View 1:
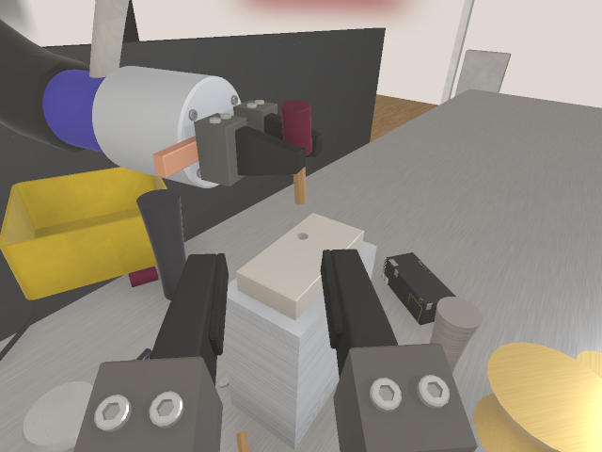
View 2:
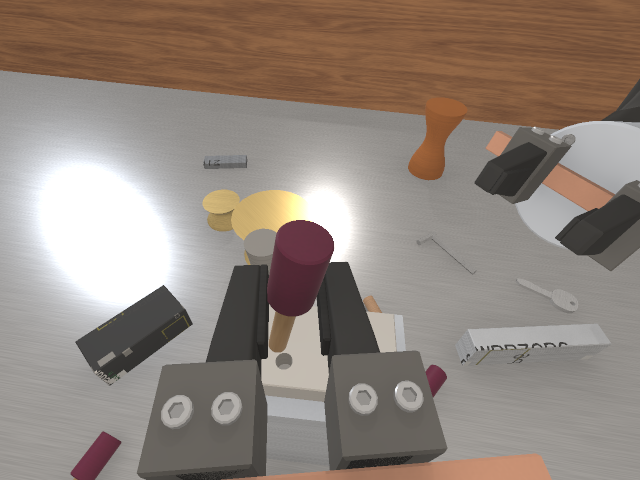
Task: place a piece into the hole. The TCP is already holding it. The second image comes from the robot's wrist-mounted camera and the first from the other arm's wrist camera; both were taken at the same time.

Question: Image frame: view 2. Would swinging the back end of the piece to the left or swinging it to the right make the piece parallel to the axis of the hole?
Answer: Left
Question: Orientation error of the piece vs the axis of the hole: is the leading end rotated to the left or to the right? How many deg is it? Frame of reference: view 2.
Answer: Left, 10°
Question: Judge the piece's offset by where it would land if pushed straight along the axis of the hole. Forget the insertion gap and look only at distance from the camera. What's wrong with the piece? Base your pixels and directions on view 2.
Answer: Too close to the camera.
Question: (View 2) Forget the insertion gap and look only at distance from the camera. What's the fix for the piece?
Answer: Move it away from the camera.
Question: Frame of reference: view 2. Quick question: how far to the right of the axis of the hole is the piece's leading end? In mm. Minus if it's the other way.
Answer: -1.6
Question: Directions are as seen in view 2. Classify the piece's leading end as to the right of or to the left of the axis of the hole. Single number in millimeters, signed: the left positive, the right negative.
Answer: 1.6
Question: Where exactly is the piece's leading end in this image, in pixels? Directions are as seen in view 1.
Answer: [300, 201]
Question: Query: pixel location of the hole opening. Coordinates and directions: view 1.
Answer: [302, 236]
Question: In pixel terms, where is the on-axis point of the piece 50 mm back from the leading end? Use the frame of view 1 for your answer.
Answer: [295, 109]
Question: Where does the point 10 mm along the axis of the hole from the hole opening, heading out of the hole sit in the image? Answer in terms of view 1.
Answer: [303, 220]
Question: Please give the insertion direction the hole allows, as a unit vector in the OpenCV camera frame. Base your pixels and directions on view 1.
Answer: [-0.03, 0.84, 0.53]
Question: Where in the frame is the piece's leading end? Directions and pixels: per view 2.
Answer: [277, 343]
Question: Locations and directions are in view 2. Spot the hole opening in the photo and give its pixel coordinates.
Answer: [284, 361]
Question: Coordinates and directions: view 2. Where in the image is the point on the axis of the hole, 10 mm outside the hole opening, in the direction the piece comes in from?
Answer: [283, 350]
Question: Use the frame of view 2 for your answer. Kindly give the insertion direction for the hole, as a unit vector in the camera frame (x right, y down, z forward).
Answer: [-0.04, 0.67, 0.74]
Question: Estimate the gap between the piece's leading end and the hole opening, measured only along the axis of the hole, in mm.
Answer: 20.6 mm
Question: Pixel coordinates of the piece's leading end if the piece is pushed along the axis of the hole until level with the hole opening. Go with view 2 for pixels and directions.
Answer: [280, 367]
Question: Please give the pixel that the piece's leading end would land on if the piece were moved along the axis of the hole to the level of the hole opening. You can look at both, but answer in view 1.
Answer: [299, 233]
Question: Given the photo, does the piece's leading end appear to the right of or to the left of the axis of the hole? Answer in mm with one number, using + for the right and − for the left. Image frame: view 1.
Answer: -1.7
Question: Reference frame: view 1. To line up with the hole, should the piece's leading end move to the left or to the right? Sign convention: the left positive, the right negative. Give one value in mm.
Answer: -1.7
